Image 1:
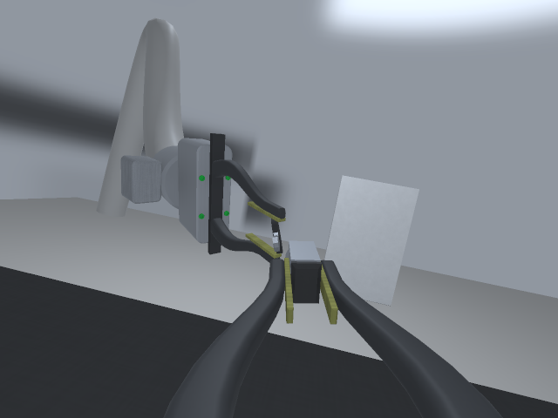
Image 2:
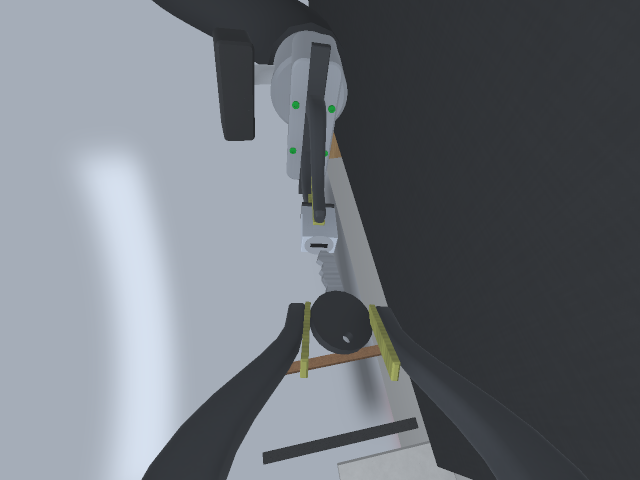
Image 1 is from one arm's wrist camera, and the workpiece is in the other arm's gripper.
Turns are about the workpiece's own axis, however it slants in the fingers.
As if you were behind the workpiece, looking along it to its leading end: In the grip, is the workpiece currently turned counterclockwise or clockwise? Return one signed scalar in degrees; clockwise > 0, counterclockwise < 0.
16

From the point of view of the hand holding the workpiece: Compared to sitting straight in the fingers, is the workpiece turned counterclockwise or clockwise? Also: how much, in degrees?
16° clockwise
